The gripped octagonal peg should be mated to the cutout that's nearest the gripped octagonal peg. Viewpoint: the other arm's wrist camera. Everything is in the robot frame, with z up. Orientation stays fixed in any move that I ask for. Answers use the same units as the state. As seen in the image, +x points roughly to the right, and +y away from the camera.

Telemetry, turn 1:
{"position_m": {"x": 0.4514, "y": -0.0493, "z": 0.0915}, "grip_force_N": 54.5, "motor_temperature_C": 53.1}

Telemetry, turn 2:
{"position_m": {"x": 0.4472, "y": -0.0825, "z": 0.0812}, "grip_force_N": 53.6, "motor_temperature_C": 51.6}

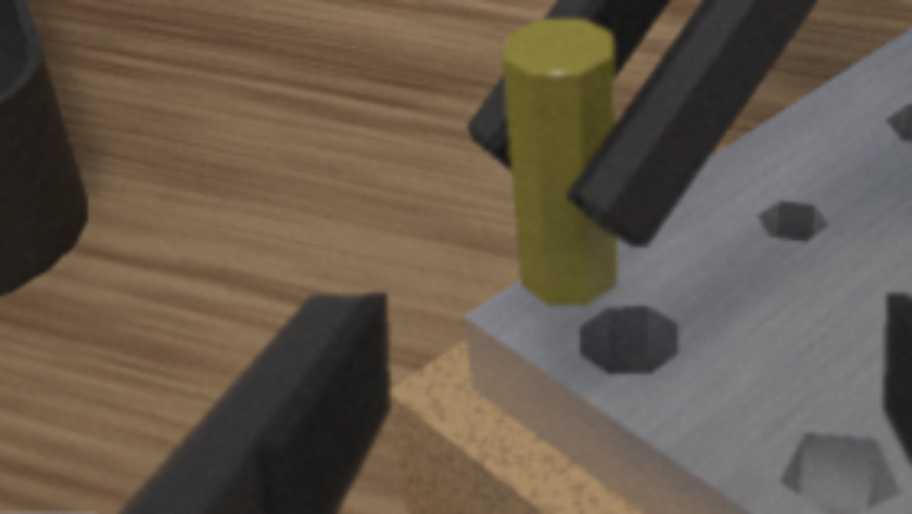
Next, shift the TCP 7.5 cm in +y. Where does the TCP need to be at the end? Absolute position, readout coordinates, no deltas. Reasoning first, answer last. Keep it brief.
Now at {"x": 0.4472, "y": -0.0825, "z": 0.0812}
Move by {"x": 0.0000, "y": 0.0750, "z": 0.0000}
x: 0.4472 + 0.0000 = 0.4472
y: -0.0825 + 0.0750 = -0.0075
z: 0.0812 + 0.0000 = 0.0812
So: {"x": 0.4472, "y": -0.0075, "z": 0.0812}
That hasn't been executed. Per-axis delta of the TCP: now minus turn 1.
{"x": -0.0042, "y": -0.0332, "z": -0.0103}
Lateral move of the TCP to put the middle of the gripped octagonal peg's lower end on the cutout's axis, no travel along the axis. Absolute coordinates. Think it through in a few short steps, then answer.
Now at {"x": 0.4472, "y": -0.0825, "z": 0.0812}
Move by {"x": 0.0070, "y": 0.0099, "z": 0.0000}
x: 0.4472 + 0.0070 = 0.4542
y: -0.0825 + 0.0099 = -0.0726
z: 0.0812 + 0.0000 = 0.0812
So: {"x": 0.4542, "y": -0.0726, "z": 0.0812}
